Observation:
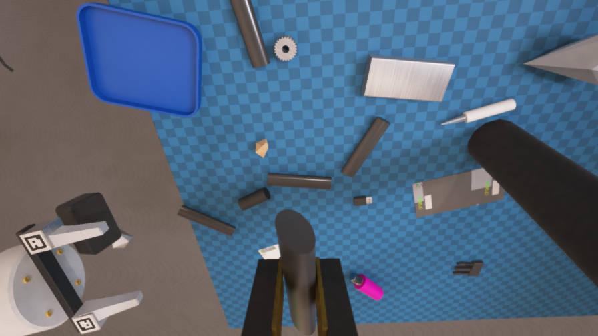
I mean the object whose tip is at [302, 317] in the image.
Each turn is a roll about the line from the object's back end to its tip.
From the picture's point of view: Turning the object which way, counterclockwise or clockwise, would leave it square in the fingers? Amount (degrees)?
Clockwise, 29°
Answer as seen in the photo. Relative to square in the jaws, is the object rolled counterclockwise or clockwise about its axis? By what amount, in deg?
Counterclockwise, 29°
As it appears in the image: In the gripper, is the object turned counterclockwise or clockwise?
Counterclockwise
